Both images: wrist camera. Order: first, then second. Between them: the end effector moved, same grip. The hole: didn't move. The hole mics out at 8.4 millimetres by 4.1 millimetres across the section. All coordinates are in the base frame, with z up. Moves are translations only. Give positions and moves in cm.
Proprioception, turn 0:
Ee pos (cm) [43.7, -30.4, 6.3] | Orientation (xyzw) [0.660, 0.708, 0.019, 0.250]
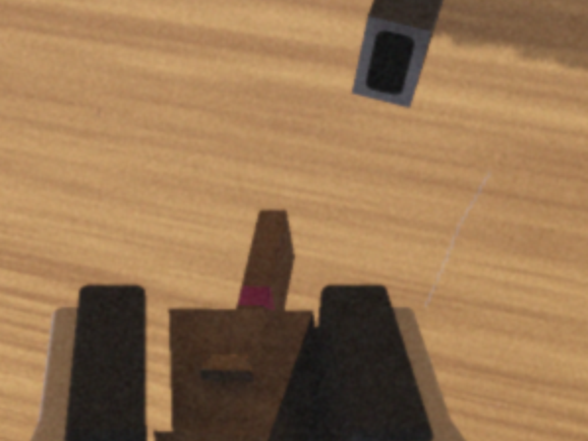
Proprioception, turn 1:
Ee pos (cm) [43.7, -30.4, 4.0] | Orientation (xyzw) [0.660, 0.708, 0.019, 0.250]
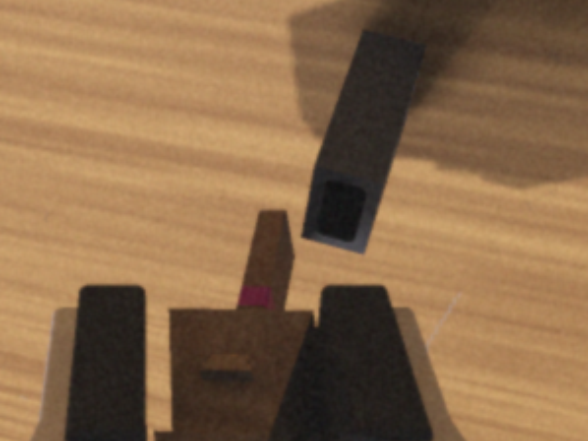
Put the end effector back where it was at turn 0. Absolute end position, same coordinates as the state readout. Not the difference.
[43.7, -30.4, 6.3]

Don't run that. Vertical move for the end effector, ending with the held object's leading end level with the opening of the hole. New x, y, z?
[43.7, -30.4, 3.9]
